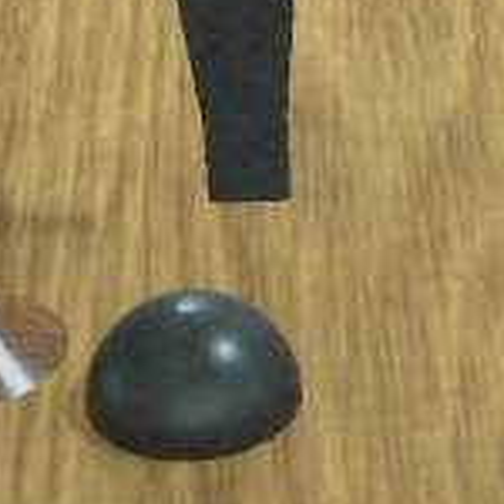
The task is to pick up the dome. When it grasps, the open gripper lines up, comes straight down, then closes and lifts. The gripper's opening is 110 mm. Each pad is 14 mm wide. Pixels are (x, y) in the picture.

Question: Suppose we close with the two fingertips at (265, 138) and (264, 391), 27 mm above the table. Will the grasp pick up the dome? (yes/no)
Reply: no
